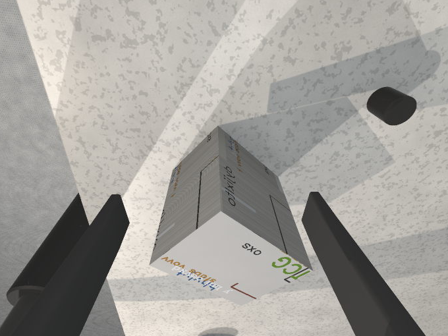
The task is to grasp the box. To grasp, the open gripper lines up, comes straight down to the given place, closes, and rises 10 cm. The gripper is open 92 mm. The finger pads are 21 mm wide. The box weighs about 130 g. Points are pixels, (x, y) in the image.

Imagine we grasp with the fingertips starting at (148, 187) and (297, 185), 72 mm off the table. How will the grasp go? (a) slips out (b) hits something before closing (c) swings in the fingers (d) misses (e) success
a
